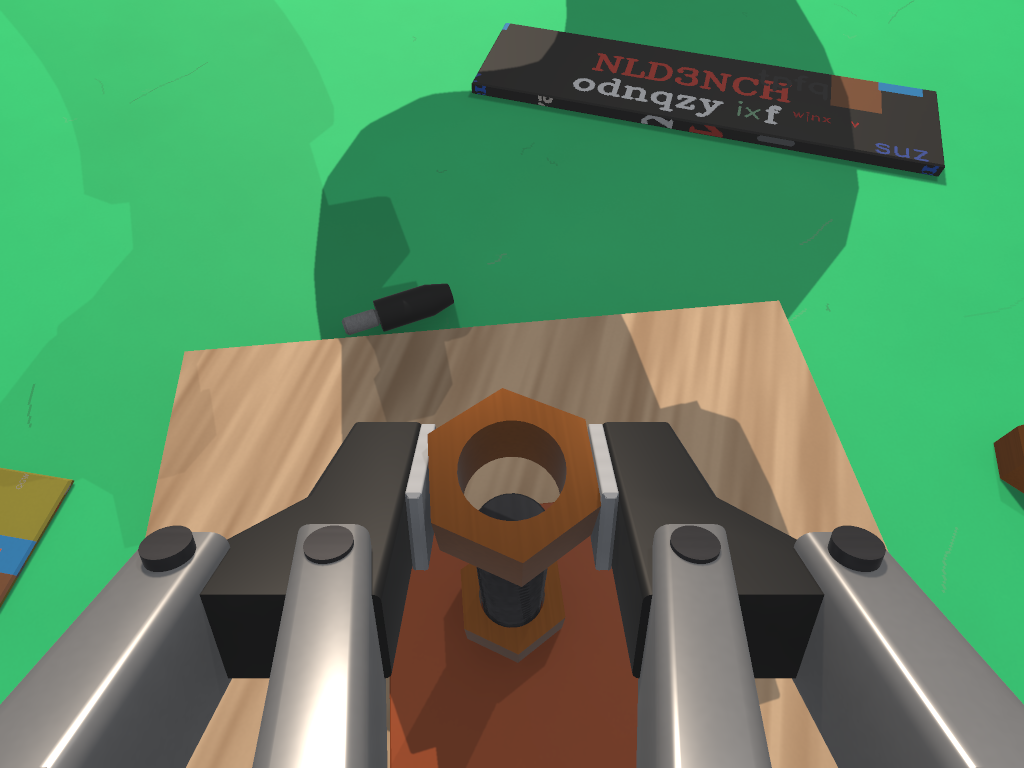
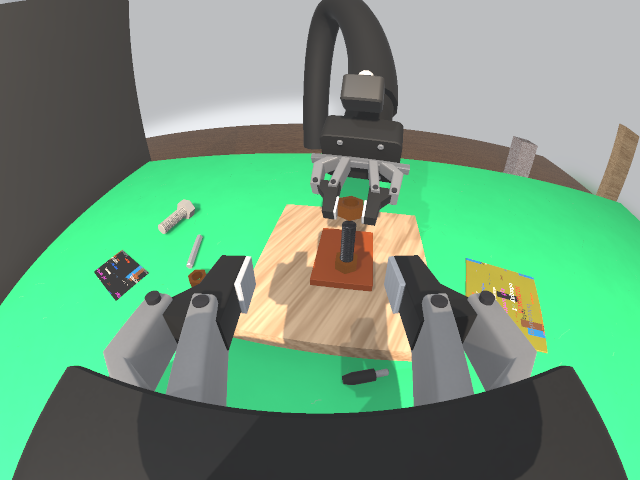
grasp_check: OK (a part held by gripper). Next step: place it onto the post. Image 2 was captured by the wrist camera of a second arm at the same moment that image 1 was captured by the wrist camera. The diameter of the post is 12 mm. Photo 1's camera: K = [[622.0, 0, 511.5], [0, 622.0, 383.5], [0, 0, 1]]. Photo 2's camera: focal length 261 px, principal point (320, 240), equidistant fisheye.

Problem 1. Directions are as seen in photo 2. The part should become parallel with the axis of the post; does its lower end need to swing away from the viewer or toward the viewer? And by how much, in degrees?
0°
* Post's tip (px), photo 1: (511, 529)
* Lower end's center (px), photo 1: (511, 501)
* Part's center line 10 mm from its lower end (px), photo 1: (511, 469)
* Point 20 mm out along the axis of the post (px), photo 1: (511, 472)
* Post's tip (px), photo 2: (349, 224)
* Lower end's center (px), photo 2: (350, 213)
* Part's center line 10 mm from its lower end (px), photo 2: (350, 202)
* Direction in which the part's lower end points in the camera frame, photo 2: [0.00, 0.79, 0.61]
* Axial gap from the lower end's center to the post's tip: 10.2 mm
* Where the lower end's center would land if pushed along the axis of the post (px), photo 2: (349, 224)
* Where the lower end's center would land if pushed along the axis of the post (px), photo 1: (511, 527)
